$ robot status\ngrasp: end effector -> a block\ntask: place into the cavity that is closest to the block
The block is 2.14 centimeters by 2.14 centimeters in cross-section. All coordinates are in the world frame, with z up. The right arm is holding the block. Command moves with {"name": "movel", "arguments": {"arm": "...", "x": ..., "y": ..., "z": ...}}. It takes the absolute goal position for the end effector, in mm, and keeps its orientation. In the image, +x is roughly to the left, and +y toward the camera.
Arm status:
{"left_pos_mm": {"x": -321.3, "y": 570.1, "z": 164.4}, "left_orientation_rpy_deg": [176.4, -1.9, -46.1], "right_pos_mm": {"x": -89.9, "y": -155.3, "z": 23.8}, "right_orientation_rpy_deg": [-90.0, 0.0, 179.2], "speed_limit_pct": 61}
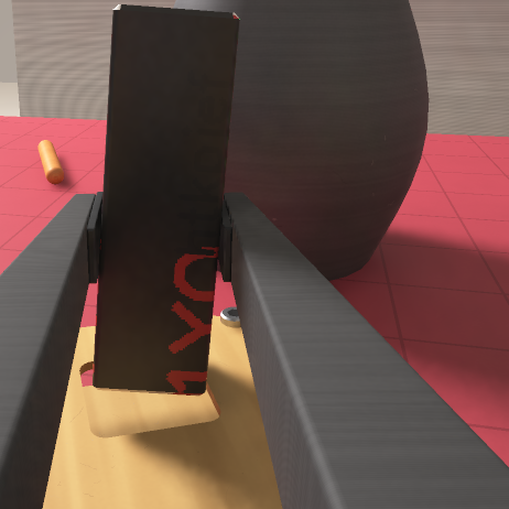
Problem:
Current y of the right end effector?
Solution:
-155.3 mm
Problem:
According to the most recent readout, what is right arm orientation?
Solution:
[-90.0, 0.0, 179.2]
